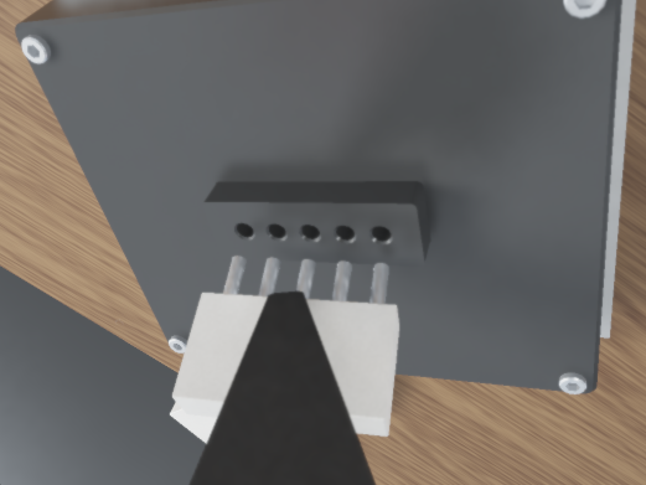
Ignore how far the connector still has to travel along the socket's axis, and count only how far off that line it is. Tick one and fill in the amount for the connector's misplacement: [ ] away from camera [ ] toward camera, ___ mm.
Away from camera, 4.2 mm
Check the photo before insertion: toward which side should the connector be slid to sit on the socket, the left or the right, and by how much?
The left, 2.4 mm
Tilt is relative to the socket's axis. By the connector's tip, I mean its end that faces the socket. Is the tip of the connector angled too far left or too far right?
Too far left
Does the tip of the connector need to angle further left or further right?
Further right
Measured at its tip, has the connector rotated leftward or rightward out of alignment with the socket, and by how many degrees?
Leftward, 11°
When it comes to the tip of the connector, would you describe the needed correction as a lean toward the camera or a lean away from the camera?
Away
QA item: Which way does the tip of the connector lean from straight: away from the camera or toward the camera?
The tip leans 11° toward the camera.
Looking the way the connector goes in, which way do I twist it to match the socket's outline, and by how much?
Counterclockwise, 6°
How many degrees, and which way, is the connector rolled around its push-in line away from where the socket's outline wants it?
6° clockwise.
